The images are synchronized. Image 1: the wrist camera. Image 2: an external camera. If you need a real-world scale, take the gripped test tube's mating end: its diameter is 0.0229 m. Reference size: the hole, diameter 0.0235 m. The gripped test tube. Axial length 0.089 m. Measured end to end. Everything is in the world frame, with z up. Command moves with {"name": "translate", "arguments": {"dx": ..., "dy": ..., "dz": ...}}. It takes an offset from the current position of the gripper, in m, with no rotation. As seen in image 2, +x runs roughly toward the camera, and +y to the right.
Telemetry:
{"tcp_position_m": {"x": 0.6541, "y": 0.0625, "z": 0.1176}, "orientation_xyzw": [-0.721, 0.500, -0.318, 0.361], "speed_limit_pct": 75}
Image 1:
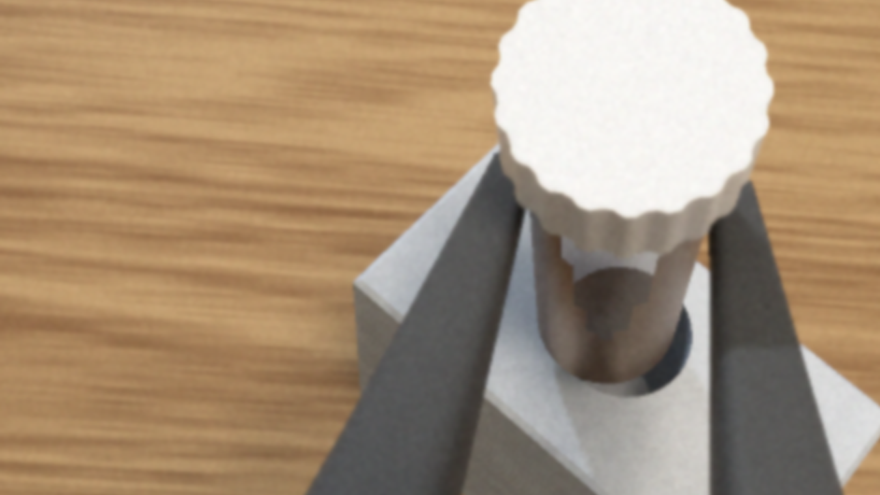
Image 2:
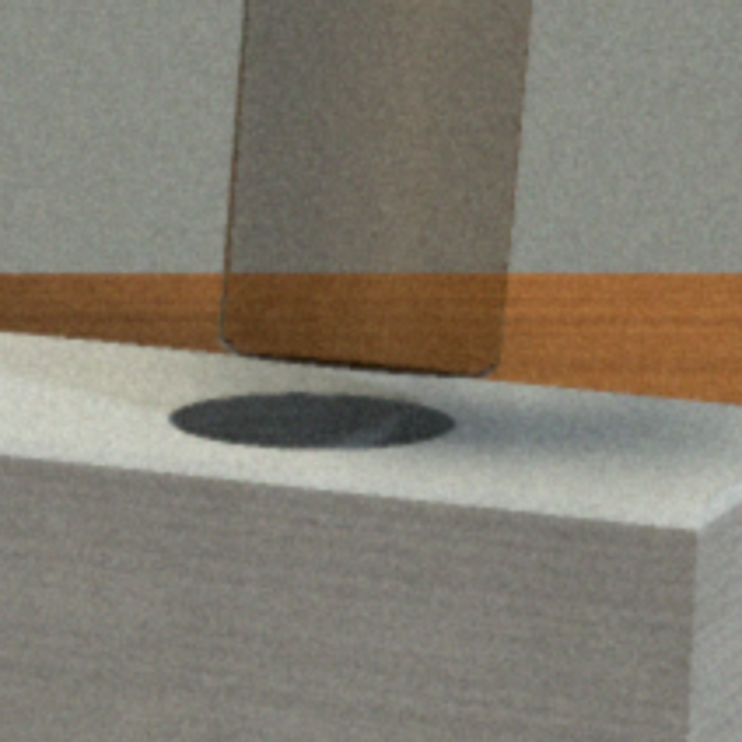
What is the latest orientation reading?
[-0.721, 0.500, -0.318, 0.361]
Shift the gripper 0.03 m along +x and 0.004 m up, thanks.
{"name": "translate", "arguments": {"dx": 0.0300, "dy": 0.0000, "dz": 0.0040}}
